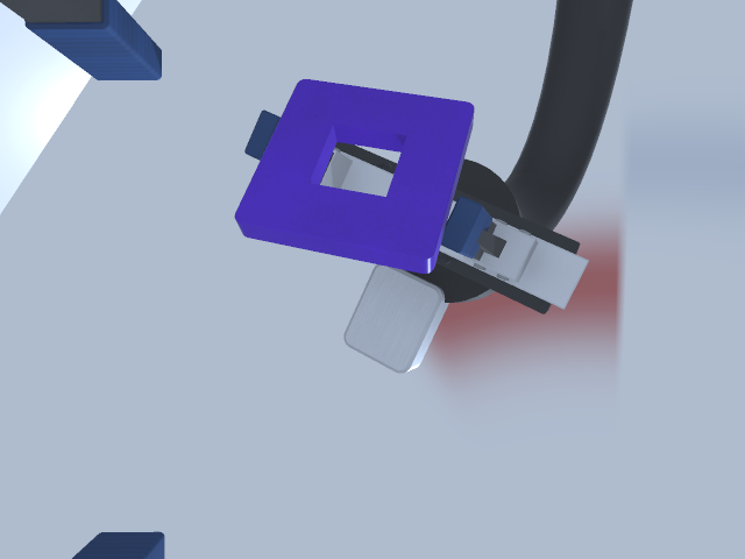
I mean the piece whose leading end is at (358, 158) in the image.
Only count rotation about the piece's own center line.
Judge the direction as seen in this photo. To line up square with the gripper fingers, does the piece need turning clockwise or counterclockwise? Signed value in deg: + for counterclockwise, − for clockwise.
-15.0
